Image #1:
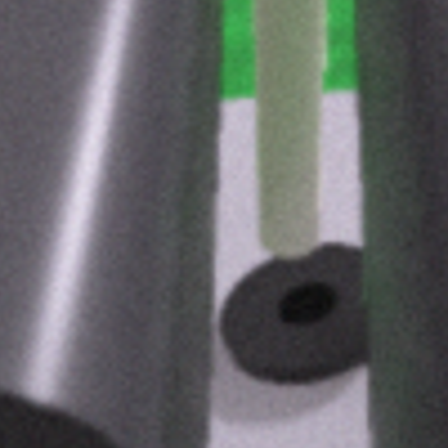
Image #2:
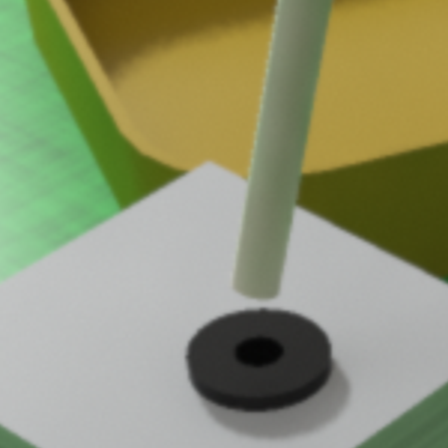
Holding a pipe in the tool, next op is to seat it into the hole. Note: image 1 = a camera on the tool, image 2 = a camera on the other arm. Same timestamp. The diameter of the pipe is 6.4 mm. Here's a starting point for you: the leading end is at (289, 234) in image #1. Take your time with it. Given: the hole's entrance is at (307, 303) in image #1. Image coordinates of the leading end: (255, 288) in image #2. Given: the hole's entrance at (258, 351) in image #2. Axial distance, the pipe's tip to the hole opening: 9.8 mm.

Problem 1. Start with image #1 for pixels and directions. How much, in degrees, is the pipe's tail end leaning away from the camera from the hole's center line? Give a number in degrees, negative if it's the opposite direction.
-10
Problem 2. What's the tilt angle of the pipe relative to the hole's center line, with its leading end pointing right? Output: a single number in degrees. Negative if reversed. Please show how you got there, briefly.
Leading end at (289, 234)
20 mm back along its center line: (289, 92)
If it were straight, that would be at (234, 81)
The difference has a component of 47.9 px right
At about 10.52 px/mm, that's 47.9 / 10.52 = 4.6 mm
Its tail end leans asin(4.6 / 20) = 13° that way, so its leading end points left
=> -13
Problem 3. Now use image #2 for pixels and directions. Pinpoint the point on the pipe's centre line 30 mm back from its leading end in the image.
(293, 69)
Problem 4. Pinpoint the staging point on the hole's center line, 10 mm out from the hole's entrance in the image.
(252, 289)
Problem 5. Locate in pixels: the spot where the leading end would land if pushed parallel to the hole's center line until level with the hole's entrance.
(261, 348)
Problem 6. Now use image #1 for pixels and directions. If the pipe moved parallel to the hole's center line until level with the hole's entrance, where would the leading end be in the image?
(314, 302)
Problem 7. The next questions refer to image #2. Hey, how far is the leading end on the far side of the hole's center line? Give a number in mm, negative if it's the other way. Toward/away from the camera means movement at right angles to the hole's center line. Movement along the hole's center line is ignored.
0.6
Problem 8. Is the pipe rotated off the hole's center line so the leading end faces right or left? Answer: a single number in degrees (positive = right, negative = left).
-14
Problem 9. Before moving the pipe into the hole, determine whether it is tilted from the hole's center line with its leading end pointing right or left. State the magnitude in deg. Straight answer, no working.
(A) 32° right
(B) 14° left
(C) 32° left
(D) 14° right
B
